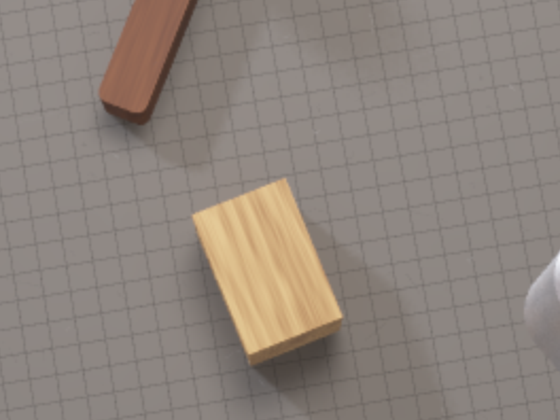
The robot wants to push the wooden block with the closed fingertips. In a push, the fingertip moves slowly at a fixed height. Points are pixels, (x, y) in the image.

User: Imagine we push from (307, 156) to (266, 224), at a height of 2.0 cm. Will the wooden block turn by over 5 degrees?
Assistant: Yes
